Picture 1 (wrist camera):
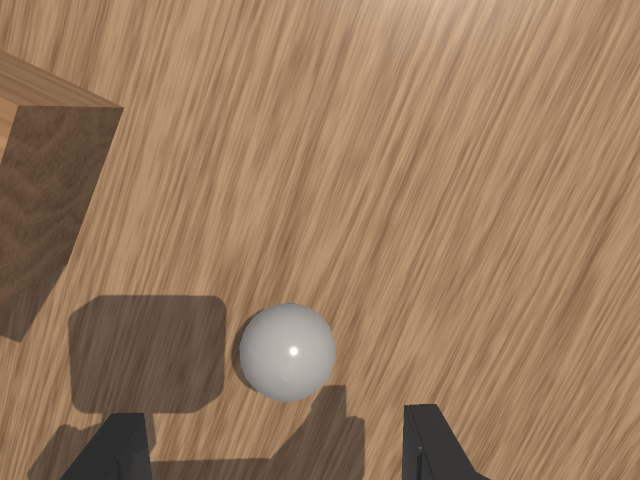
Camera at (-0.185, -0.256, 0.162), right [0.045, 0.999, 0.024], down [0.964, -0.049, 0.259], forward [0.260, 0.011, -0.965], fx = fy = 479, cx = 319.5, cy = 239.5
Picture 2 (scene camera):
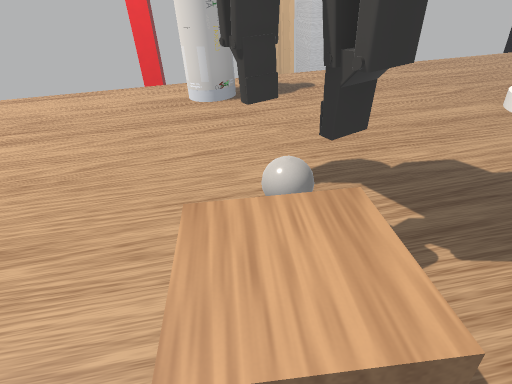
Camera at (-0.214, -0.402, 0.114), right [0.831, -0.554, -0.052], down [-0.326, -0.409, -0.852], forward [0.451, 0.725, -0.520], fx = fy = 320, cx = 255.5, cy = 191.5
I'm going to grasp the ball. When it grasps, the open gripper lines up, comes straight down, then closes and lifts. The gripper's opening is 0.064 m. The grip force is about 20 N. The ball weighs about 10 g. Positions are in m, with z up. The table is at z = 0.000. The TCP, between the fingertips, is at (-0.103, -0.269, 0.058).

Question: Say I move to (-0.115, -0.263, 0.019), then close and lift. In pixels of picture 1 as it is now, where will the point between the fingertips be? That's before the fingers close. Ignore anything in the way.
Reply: (299, 331)

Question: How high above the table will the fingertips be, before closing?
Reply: 0.019 m

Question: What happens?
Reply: It's held firmly, and lifts cleanly.

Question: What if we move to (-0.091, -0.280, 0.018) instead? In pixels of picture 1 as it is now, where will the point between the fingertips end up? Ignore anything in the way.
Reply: (253, 398)

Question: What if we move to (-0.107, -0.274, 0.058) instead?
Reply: (251, 433)

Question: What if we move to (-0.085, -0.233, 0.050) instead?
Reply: (408, 474)

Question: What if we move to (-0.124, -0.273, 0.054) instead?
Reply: (255, 365)

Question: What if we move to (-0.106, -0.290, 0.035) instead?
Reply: (207, 389)

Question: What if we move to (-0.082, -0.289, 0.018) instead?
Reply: (228, 423)

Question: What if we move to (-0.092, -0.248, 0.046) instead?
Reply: (355, 448)
